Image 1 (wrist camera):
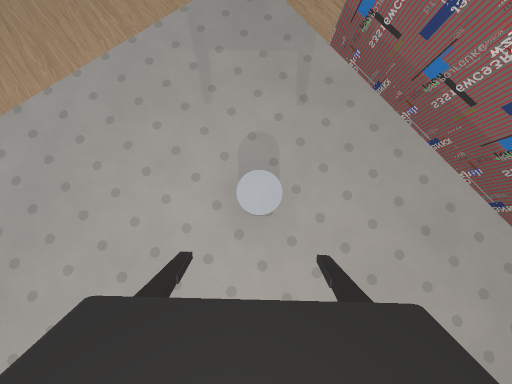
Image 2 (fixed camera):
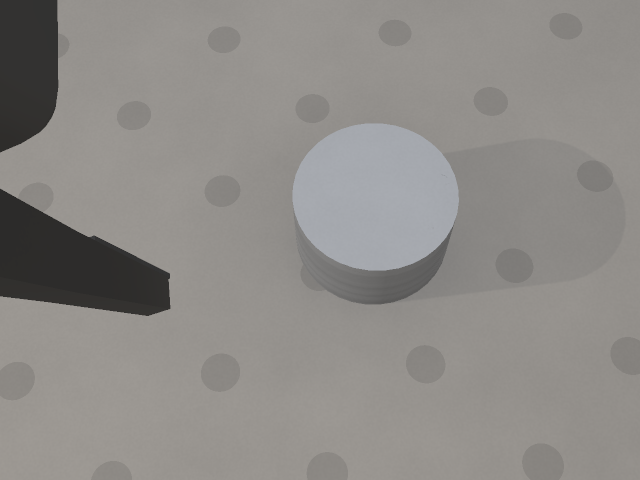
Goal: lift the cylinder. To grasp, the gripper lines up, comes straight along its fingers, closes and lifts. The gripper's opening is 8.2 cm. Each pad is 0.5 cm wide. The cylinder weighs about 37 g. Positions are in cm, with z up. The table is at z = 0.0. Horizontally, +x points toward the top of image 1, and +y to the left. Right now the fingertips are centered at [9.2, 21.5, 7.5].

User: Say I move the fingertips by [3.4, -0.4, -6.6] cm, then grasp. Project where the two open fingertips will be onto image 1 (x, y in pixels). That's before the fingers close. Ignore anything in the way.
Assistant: [219, 210] and [297, 212]

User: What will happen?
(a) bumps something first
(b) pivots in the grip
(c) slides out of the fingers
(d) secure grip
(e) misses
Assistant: c
